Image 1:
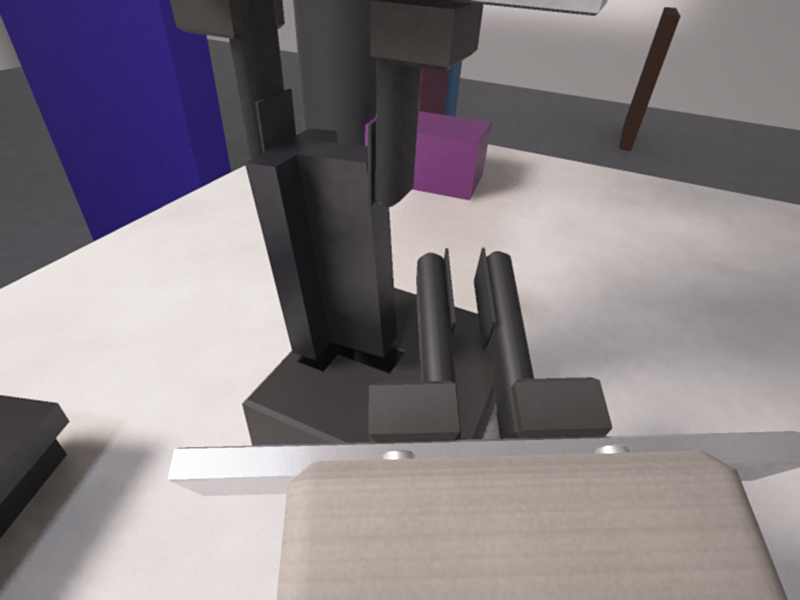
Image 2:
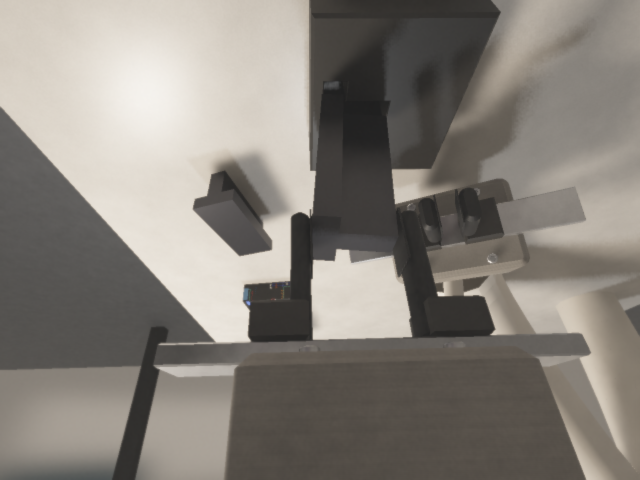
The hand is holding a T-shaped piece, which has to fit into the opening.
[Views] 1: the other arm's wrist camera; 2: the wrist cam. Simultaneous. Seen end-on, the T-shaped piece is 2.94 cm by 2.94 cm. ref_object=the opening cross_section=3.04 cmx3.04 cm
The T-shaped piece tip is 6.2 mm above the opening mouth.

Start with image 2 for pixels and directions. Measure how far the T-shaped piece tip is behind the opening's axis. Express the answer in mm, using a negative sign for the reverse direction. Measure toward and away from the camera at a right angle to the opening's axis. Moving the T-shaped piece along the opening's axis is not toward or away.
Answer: 1.1
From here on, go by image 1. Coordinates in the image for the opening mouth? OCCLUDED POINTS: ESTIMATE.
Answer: (358, 347)
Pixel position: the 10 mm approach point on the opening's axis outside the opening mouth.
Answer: (358, 326)
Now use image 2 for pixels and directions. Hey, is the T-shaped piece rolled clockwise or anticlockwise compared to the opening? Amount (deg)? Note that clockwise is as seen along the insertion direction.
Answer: 0 degrees
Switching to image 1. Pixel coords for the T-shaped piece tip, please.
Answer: (352, 336)
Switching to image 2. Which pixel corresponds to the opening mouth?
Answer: (354, 113)
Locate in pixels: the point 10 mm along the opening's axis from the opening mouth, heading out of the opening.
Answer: (357, 126)
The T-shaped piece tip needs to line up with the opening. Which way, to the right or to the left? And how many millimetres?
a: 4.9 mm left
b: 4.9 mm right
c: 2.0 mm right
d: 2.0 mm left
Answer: c
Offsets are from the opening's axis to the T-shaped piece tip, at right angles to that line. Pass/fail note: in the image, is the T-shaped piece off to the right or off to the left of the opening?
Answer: Off to the left
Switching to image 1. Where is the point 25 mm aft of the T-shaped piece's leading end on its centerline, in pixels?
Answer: (343, 276)
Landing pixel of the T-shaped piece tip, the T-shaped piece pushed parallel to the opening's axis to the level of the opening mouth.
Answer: (352, 349)
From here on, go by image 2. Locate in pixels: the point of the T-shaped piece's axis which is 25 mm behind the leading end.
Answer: (352, 162)
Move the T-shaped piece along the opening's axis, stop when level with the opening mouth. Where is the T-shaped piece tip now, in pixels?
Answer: (351, 116)
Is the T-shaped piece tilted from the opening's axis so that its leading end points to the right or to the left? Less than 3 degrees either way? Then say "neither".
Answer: right
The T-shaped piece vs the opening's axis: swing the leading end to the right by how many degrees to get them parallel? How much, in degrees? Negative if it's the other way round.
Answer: -6
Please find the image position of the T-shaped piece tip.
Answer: (352, 124)
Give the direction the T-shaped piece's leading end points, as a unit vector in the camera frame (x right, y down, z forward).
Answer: [0.07, -0.85, 0.52]
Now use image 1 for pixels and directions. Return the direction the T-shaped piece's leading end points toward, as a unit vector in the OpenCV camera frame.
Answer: [0.04, 0.80, 0.60]
